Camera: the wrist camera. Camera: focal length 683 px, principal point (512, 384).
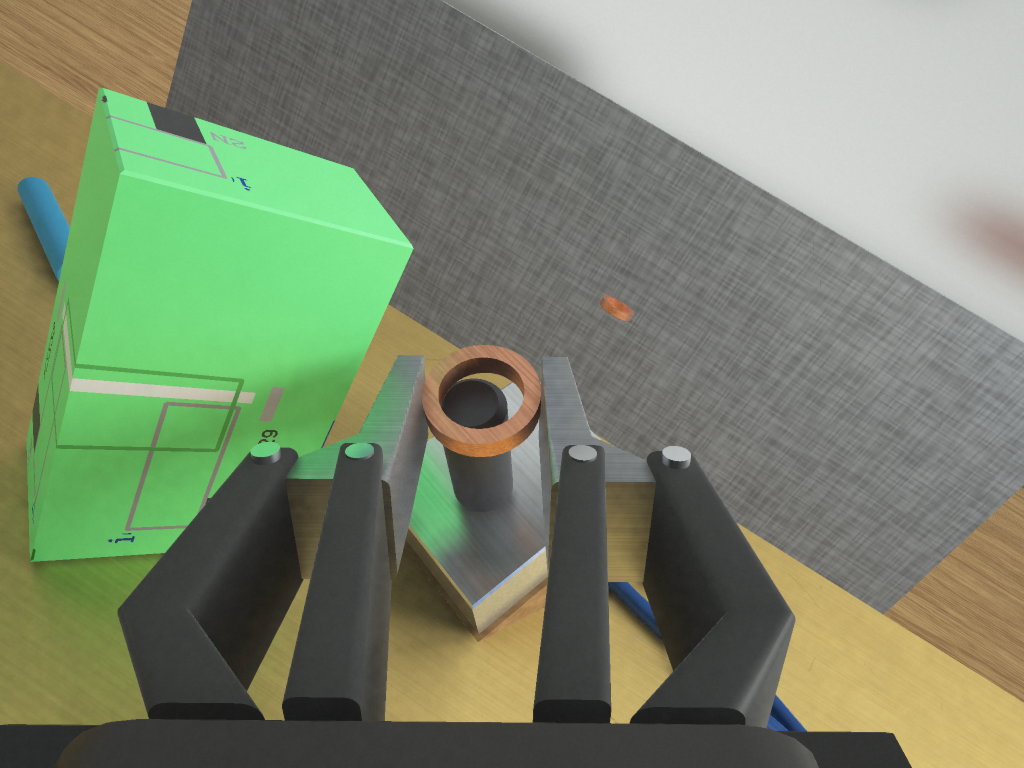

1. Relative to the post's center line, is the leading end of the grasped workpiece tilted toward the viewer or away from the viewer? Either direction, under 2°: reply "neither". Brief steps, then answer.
If it were straight, the grasped workpiece would be seen about 33° from end-on
It's seen about 33° from end-on
Its rear end leans 33 - 33 = 0°
=> neither
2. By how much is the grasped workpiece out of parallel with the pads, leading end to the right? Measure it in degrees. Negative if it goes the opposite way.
2
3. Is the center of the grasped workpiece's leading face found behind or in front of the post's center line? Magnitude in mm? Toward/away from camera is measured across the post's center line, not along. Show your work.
Leading end at (483, 406), post at (470, 403)
Gap along the axis ≈ 1.8 mm
Pushed straight on, it lands at (483, 411)
Its miss has a component of 9.8 px toward the viewer
Scale that way ≈ 3.7 px/mm
Offset = 9.8 / 3.7 = 2.6 mm
=> 2.6 mm in front
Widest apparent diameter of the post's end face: 55 px
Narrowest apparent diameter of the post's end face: 46 px
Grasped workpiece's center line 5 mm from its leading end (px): (481, 394)
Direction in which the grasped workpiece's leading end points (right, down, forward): [0.03, 0.57, 0.82]
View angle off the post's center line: 34°
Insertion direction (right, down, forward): [0.03, 0.57, 0.82]
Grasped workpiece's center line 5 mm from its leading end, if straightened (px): (481, 394)
